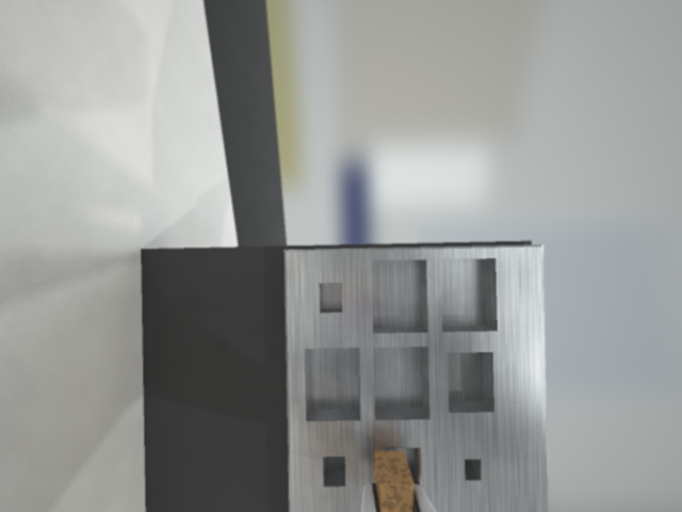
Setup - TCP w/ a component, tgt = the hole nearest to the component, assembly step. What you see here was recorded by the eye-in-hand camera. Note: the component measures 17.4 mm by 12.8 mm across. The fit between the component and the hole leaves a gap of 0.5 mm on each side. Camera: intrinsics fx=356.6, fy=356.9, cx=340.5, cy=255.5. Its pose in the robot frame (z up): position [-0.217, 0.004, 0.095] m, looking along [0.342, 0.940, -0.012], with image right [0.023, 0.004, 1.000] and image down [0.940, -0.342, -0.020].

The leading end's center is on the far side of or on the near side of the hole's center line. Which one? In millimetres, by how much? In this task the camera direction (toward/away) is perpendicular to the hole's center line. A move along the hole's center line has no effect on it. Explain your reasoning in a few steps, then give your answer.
Leading end at (388, 470), hole at (403, 470)
Gap along the axis ≈ 0.1 mm
Pushed straight in, it lands at (388, 470)
Its miss has a component of 4.0 px to the near side
Scale that way ≈ 2.34 px/mm
Offset = 4.0 / 2.34 = 1.7 mm
Answer: near side, 1.7 mm

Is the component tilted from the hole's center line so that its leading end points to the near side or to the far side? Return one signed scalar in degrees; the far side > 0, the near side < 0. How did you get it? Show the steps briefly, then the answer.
Leading end at (388, 470)
20 mm back along its center line: (395, 502)
If it were straight, that would be at (395, 502)
The difference has a component of 0.0 px to the far side
At about 2.69 px/mm, that's 0.0 / 2.69 = 0.0 mm
Its back end leans asin(0.0 / 20) = 0° that way
Answer: 0

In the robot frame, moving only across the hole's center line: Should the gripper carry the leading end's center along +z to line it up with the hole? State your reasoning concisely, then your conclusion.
Move right ≈ 6.1 mm, along [-0.20, 0.07, 0.98]
Move to the far side ≈ 1.7 mm, along [0.92, -0.34, 0.21]
z: 6.1 × 0.98 + 1.7 × 0.21 = 6.3 mm
Answer: yes

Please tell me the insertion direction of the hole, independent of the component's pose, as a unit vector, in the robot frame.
[0.35, 0.94, 0.00]

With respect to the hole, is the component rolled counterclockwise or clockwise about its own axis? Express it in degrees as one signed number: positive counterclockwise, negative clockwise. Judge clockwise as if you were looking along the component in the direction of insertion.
-2

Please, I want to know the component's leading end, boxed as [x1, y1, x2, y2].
[375, 451, 402, 489]

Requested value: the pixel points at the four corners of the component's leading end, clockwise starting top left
(375, 451), (402, 451), (402, 489), (375, 488)

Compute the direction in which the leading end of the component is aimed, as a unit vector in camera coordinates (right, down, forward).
[0.01, 0.00, 1.00]

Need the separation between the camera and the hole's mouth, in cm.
18.1 cm

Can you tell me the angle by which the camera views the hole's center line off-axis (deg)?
32°

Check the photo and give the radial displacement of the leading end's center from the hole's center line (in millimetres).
6.3 mm
